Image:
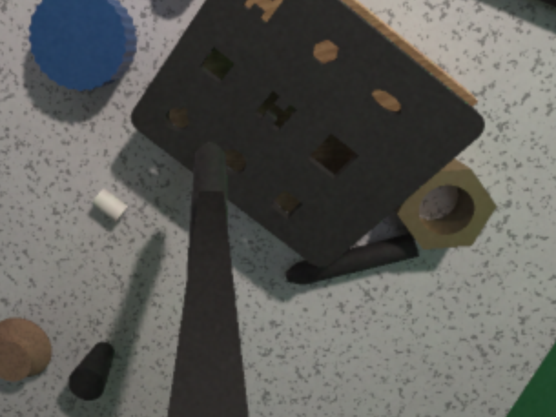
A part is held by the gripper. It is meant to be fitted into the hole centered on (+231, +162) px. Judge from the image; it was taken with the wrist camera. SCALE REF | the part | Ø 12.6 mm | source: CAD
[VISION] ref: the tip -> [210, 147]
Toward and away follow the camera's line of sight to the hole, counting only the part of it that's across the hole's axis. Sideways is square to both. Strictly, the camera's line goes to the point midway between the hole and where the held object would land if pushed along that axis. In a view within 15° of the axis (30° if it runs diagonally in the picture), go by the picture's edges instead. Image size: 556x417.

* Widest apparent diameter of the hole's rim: 28 px
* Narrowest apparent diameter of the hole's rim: 25 px
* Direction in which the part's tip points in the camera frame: [0.01, -0.57, 0.82]
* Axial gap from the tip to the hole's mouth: 18.7 mm
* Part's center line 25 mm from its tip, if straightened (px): [193, 173]
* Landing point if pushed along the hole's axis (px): [220, 132]
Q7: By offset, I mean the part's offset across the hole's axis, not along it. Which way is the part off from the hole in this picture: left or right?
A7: left
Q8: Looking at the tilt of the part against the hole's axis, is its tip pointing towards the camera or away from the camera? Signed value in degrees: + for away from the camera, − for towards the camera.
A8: -4
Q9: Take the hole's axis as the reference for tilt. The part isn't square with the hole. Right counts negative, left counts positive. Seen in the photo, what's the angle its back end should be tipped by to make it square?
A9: 17°
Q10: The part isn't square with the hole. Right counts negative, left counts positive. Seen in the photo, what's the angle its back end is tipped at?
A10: -17°
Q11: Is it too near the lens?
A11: Yes
